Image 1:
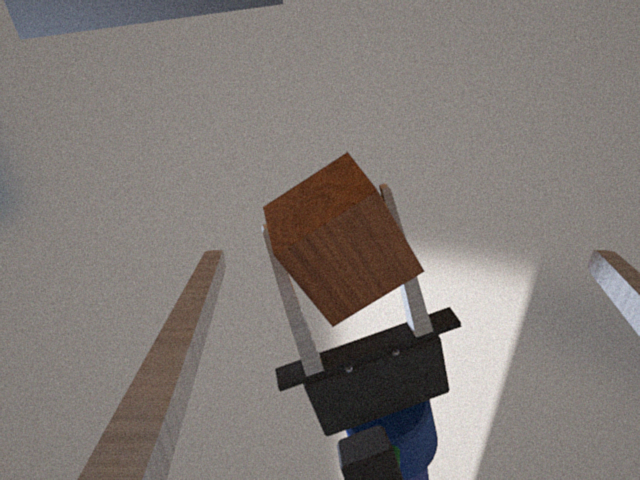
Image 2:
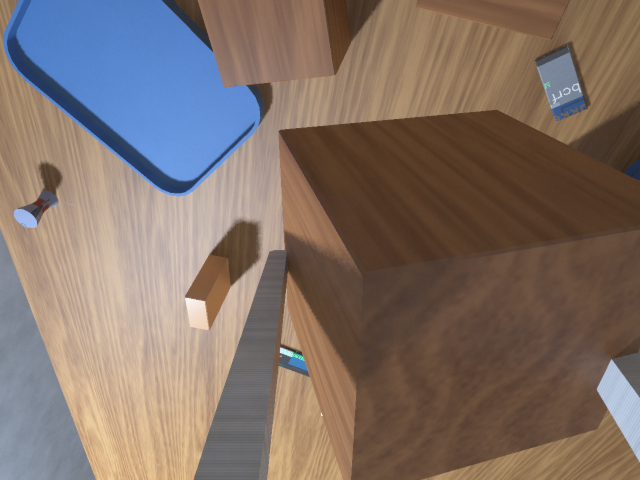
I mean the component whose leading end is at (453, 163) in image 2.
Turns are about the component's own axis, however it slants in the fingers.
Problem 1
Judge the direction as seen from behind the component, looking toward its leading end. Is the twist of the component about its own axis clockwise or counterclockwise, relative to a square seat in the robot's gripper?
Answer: Clockwise
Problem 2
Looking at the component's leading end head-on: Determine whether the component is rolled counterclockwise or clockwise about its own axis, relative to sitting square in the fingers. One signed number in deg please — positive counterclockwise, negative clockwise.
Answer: 16
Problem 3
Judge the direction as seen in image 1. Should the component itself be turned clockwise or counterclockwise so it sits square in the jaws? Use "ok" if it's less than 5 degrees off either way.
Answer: Clockwise
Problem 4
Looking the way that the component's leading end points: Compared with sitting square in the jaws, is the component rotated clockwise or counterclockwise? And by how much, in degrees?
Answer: 16 degrees clockwise
